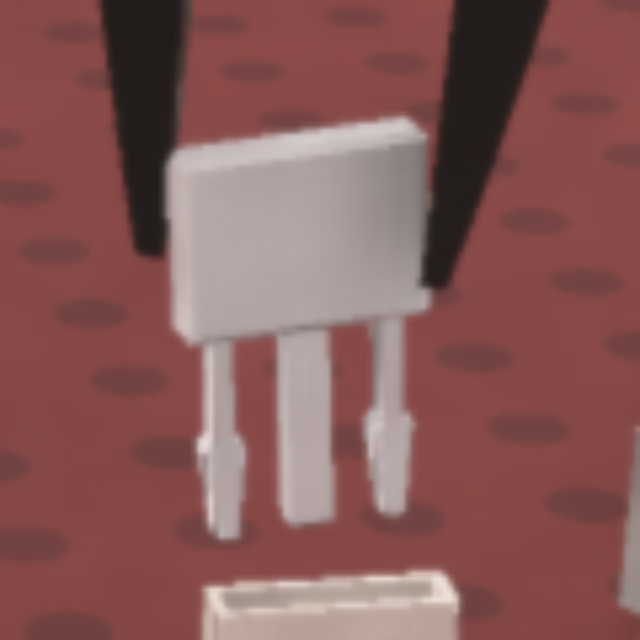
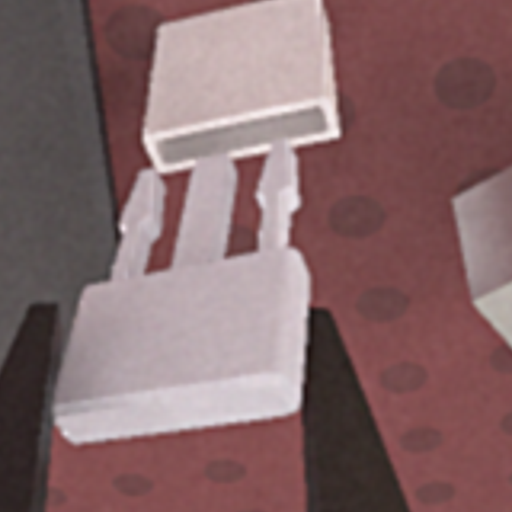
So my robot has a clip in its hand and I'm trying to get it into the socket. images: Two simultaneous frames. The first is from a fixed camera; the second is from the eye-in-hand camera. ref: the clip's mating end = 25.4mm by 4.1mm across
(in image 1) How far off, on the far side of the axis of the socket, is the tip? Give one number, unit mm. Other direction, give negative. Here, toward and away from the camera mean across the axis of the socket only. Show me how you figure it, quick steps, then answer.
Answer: Image 1: tip at [307, 520], socket at [331, 594]
Image 2: tip at [216, 165], socket at [240, 135]
Let g be the gap along the axis, d the offset away from image 1's camera, and s the offset to the right in image 1
s ≈ -3.3 mm
In image 1 it looks 8.5 mm out along the axis: 0.9 g + 0.44 d = 8.5
In image 2 it looks 4.4 mm out along the axis: 0.61 g - 0.79 d - 0.02 s = 4.4
Solving: g = 8.8 mm, d = 1.3 mm
=> 1.3
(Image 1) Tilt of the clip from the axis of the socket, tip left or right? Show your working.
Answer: Tip at [307, 520]
30 mm back along its center line: [300, 278]
If it were straight, that would be at [321, 282]
The difference has a component of 21.2 px left
At about 8.78 px/mm, that's 21.2 / 8.78 = 2.4 mm
Its tail end leans asin(2.4 / 30) = 5° that way, so its tip points right
=> right
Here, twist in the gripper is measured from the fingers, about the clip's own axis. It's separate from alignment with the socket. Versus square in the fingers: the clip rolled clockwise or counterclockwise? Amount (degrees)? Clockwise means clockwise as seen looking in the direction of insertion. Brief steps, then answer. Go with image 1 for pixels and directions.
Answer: Across its tip, its midline runs from [214, 534] to [400, 506]
Square in the fingers, that would run from [210, 519] to [405, 520]
So it's rolled about 23° counterclockwise
=> counterclockwise, 23°
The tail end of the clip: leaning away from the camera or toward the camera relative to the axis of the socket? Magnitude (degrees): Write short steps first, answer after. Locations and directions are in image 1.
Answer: If it were straight, the clip would be seen about 65° from end-on
It's seen about 67° from end-on
Its tail end leans 67 - 65 = 2° away from the camera, so its tip points toward the camera
=> away, 2°
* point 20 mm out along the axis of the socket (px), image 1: [341, 439]
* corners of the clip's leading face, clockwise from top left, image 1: [209, 528], [394, 500], [405, 512], [218, 540]
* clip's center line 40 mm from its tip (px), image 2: [177, 372]
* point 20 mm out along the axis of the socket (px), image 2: [238, 224]
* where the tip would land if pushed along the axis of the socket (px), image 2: [218, 128]
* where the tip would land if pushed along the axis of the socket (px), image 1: [303, 587]
